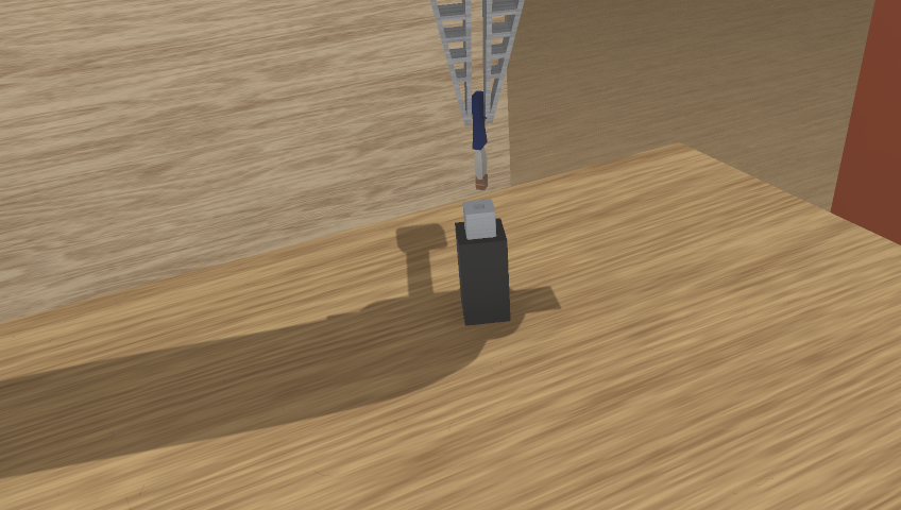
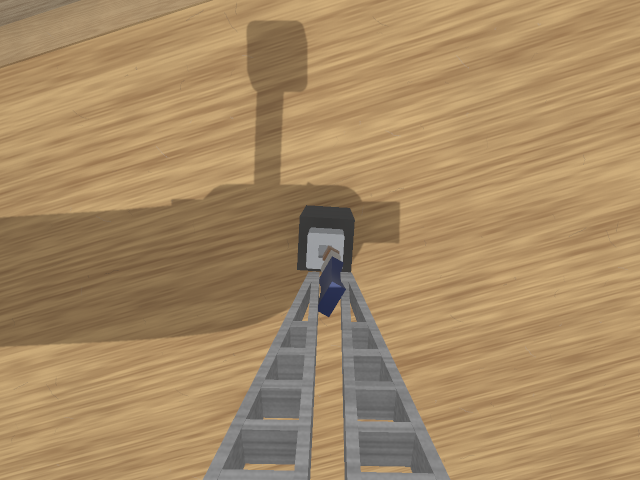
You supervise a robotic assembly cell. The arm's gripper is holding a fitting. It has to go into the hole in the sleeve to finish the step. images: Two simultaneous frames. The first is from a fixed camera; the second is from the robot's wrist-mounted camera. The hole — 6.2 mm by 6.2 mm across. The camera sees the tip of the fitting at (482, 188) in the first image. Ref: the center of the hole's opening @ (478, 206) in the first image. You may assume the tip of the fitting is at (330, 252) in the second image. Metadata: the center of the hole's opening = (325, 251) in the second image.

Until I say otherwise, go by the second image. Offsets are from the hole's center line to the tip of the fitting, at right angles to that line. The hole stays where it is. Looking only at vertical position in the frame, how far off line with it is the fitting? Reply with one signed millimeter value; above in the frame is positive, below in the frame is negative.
+2 mm

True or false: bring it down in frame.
True

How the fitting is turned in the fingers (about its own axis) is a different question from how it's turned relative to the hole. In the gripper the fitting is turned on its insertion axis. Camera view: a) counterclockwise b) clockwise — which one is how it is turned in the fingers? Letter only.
b

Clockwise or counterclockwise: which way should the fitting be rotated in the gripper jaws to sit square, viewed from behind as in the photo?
Counterclockwise

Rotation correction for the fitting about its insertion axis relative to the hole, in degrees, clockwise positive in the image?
-26.1

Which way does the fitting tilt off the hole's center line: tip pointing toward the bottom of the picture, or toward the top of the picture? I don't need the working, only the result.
up
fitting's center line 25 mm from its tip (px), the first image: (480, 147)
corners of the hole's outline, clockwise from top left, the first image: (472, 204), (483, 203), (484, 208), (473, 209)
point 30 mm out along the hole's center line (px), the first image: (475, 157)
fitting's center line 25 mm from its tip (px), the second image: (330, 270)
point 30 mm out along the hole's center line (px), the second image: (323, 267)
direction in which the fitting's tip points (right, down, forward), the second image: [0.01, -0.21, 0.98]
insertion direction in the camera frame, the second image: [0.01, -0.15, 0.99]
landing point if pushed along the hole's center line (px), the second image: (330, 248)
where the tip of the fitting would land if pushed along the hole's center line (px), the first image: (482, 204)
